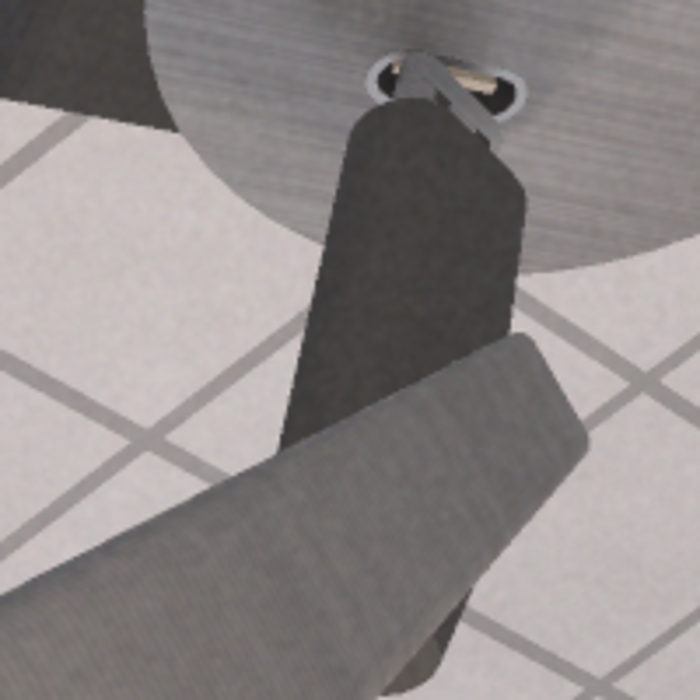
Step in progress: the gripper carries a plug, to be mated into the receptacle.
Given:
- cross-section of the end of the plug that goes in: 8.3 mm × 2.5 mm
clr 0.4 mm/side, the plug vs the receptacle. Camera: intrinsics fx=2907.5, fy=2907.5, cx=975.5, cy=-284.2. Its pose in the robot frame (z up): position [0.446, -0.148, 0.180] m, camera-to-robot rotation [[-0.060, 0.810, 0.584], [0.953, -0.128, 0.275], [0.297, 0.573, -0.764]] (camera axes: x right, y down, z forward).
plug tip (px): (452, 97)
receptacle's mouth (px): (447, 87)
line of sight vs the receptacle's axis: 43°
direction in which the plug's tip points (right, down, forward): [-0.05, -0.49, 0.87]
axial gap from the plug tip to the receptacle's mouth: 1.2 mm
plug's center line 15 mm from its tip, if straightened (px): (494, 274)
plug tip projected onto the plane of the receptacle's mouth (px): (449, 84)
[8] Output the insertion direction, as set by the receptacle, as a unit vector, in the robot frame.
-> [0.00, 0.00, -1.00]
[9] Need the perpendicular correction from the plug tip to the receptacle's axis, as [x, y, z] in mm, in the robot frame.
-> [0.2, -0.1, 0.0]
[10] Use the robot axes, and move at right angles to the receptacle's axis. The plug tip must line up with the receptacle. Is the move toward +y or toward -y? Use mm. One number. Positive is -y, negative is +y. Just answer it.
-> 0.1
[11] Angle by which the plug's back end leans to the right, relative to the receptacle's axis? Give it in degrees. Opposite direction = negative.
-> -14
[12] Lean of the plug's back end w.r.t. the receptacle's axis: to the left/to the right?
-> left
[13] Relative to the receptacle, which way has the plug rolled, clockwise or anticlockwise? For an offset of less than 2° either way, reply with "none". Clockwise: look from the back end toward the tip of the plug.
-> clockwise
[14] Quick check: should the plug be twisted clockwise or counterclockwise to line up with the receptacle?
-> counterclockwise
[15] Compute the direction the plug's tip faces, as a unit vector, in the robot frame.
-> [0.12, 0.26, -0.96]
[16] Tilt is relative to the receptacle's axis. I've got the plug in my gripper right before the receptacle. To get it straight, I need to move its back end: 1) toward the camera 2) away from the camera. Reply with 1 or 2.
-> 2
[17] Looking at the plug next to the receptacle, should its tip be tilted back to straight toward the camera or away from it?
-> Its tip should be tilted back toward the camera.
